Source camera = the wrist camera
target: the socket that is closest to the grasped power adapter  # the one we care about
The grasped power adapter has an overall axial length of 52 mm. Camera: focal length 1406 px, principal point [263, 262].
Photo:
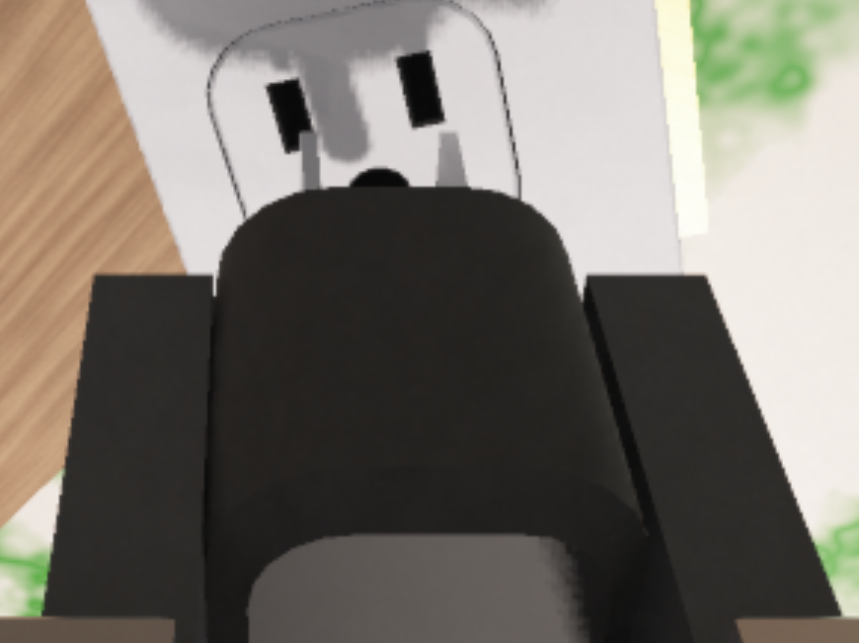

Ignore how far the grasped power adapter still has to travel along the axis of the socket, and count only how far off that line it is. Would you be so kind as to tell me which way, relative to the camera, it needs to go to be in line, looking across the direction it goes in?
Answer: Toward the camera

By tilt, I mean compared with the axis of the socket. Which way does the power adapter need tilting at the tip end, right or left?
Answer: Right

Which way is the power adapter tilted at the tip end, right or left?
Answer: Left

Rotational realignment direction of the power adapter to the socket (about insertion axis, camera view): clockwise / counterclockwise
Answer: counterclockwise
